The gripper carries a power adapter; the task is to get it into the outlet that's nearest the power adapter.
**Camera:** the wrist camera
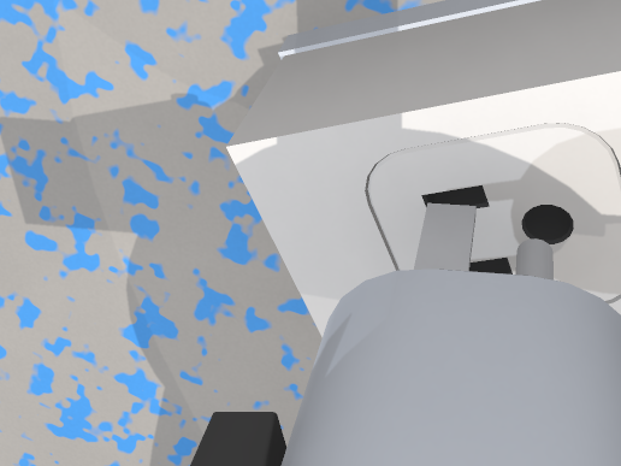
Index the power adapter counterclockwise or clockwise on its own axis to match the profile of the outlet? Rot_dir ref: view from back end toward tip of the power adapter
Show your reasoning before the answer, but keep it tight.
Across its tip, its midline runs from [429, 242] to [552, 250]
Matched to the outlet, that would run from [432, 255] to [550, 237]
So it's rolled about 16° clockwise
=> counterclockwise
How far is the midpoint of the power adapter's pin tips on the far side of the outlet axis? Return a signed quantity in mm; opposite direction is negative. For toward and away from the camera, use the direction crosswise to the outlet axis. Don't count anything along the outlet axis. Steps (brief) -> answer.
Tip at [490, 246], outlet at [505, 231]
Gap along the axis ≈ 1.9 mm
Pushed straight in, it lands at [491, 236]
Its miss has a component of 6.8 px away from the camera
Scale that way ≈ 5.65 px/mm
Offset = 6.8 / 5.65 = 1.2 mm
=> 1.2
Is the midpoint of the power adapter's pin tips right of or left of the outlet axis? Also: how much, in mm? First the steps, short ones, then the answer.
Tip at [490, 246], outlet at [505, 231]
Gap along the axis ≈ 1.9 mm
Pushed straight in, it lands at [491, 236]
Its miss has a component of 12.9 px left
Scale that way ≈ 7.41 px/mm
Offset = 12.9 / 7.41 = 1.7 mm
=> left, 1.7 mm
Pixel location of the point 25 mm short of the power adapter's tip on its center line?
[474, 423]
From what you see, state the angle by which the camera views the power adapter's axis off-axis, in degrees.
44 deg
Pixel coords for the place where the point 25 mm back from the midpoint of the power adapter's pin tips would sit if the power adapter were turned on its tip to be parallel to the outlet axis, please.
[474, 423]
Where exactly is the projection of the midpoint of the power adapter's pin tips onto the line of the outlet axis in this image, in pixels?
[504, 241]
